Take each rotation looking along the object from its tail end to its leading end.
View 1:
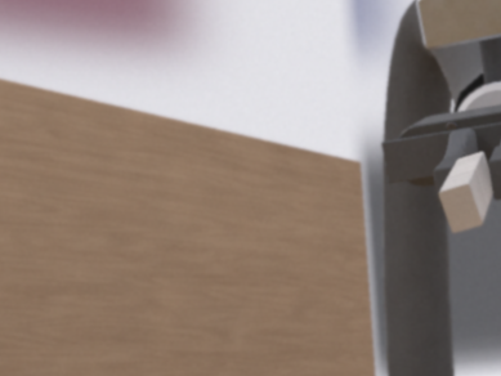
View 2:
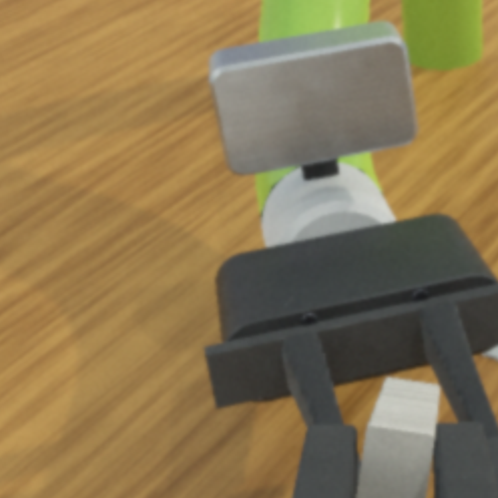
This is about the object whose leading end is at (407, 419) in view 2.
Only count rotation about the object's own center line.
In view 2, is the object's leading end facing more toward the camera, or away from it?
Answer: Away

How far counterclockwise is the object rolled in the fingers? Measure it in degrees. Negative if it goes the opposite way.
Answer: -9

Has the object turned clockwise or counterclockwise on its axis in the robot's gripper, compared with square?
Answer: Clockwise
